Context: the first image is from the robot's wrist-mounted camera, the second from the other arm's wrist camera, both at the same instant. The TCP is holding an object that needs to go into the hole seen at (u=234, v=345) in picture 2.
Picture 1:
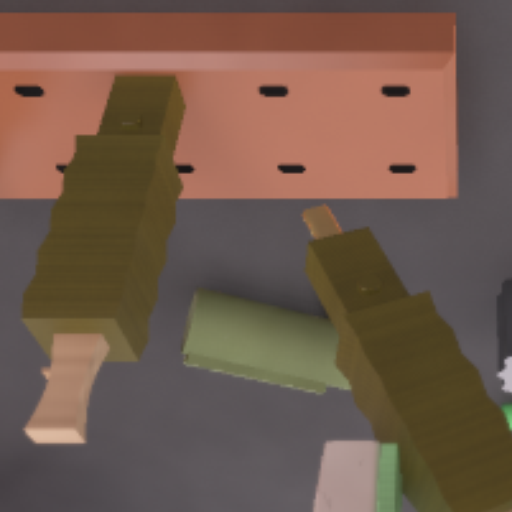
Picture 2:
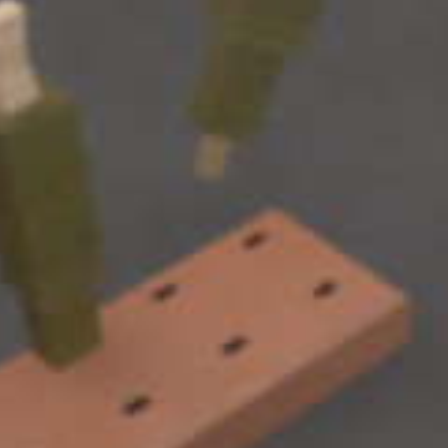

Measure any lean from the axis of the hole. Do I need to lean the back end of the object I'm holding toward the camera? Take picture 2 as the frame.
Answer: Yes.
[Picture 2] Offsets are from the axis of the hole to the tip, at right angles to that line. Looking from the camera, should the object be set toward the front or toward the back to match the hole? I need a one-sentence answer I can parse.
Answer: It should be set toward the front.
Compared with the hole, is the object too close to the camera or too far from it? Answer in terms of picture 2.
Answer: Too far
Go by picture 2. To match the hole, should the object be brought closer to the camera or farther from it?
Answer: Closer
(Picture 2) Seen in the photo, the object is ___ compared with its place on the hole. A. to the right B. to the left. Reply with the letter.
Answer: B
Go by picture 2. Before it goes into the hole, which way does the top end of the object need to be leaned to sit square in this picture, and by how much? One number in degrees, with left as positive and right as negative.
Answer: 24°
